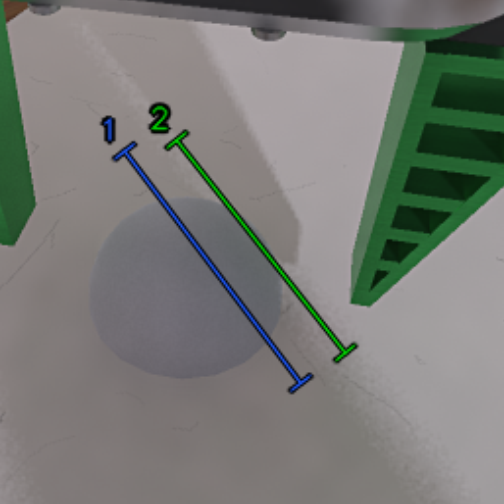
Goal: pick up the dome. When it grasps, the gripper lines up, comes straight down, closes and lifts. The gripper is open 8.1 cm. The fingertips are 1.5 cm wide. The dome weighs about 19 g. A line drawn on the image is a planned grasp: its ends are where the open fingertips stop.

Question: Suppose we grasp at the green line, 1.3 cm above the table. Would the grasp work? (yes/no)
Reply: no
